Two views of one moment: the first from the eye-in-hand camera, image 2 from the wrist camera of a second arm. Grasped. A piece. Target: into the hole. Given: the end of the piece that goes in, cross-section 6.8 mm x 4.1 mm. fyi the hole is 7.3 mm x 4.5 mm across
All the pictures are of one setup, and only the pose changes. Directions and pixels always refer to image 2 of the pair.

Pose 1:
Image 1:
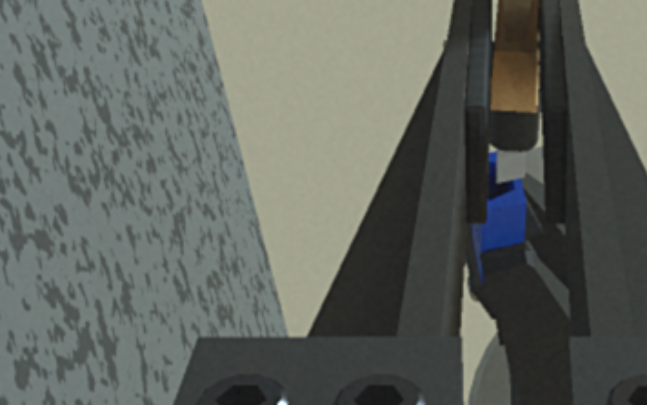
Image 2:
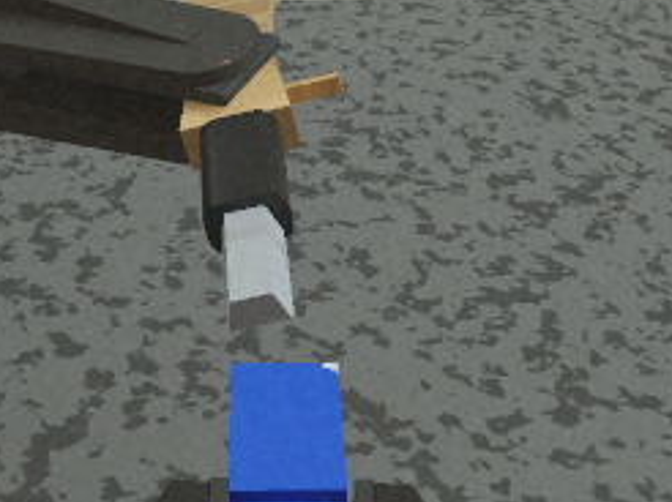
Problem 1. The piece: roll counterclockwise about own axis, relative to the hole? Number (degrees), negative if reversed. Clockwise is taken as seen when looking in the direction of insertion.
-14
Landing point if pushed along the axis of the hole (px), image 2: (256, 377)
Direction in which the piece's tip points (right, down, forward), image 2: [0.11, 0.54, -0.83]
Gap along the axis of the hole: 9 mm

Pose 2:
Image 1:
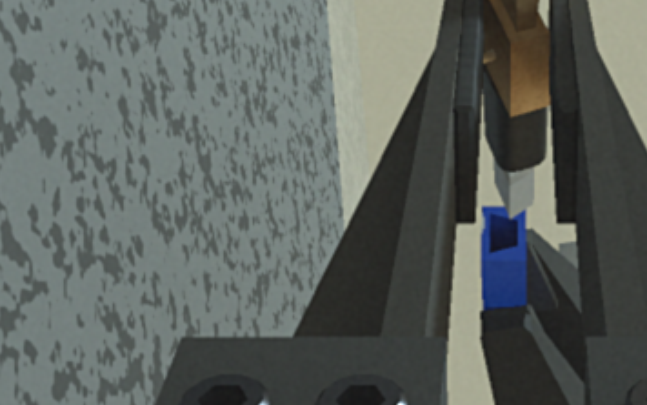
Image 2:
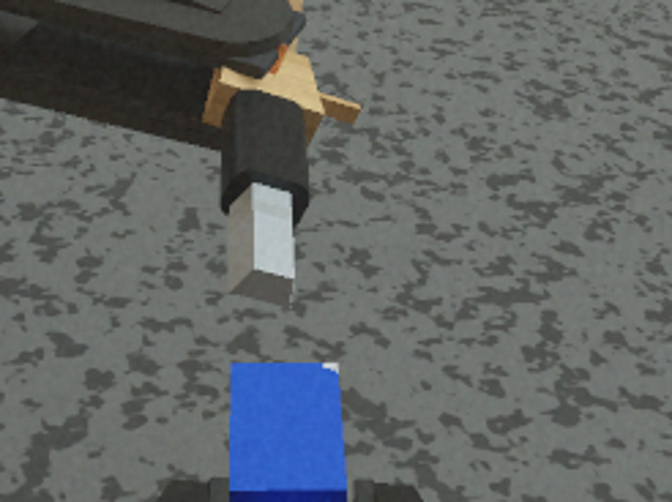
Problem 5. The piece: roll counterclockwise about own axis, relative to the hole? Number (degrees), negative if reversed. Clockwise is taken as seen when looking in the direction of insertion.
20
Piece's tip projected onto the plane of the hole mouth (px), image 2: (268, 376)
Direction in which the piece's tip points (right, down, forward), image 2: [0.06, 0.55, -0.83]
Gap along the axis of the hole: 12 mm

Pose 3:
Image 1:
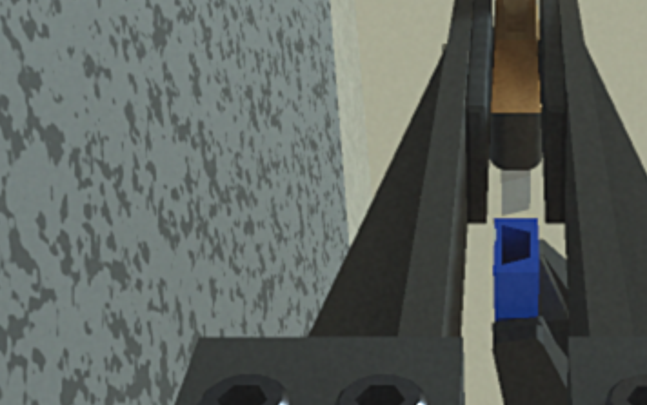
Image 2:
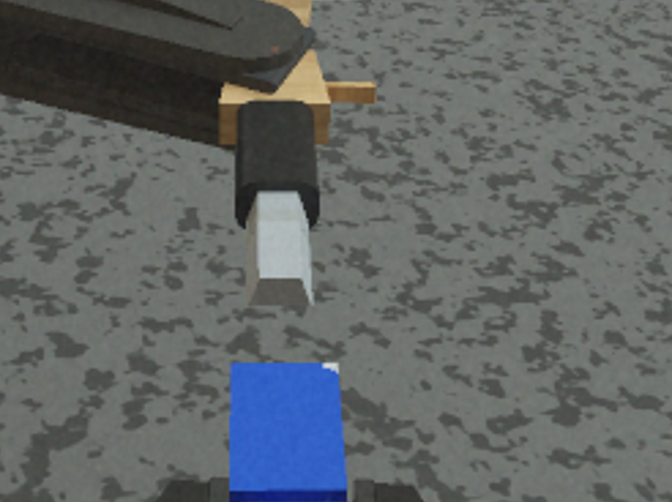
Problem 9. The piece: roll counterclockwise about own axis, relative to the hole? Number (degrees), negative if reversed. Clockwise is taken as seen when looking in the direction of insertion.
0
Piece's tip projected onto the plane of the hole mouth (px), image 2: (283, 389)
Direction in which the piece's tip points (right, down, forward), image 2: [0.06, 0.55, -0.83]
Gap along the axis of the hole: 13 mm

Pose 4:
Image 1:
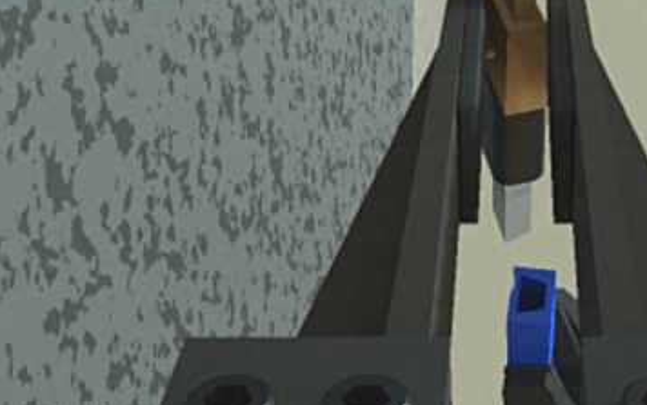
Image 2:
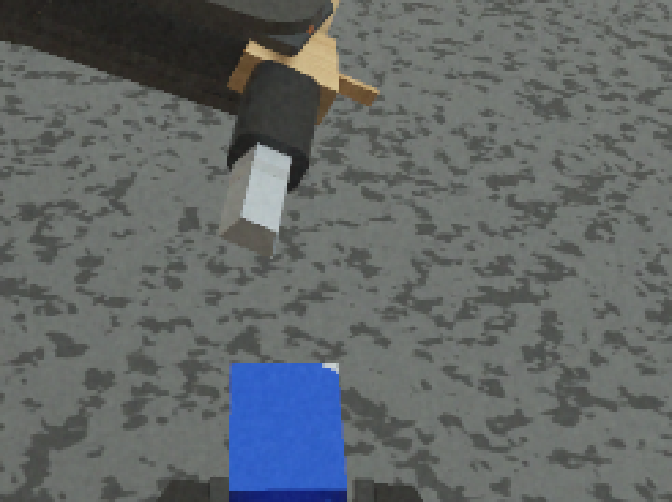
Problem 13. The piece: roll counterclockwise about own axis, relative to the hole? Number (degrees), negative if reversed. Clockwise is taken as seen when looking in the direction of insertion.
23
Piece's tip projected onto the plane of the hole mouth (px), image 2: (253, 409)
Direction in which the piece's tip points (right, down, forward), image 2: [-0.09, 0.54, -0.84]
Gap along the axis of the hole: 25 mm
